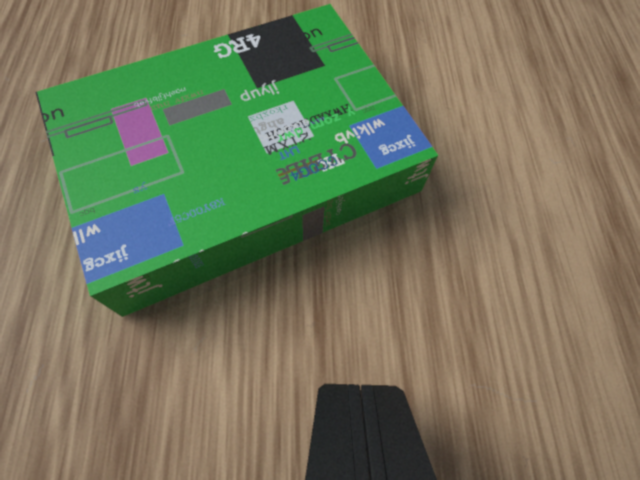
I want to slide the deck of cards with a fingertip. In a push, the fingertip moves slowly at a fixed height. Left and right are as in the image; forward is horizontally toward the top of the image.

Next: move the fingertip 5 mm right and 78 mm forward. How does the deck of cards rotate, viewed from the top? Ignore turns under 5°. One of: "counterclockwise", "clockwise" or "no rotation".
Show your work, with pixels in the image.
The push goes from (359, 391) to (365, 91).
In the image, it goes mostly up.
The center of mass is at (237, 143). Projected to the push's height, it's at (236, 138).
The push's line passes right of the center of mass.
Pushing up, right of the center of mass, turns it counterclockwise.
Answer: counterclockwise

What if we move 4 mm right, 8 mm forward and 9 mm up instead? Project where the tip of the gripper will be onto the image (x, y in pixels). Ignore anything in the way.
(382, 343)

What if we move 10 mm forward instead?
(357, 341)

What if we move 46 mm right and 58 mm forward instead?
(530, 153)

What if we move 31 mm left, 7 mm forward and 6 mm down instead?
(208, 360)

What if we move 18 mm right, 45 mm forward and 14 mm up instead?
(444, 159)
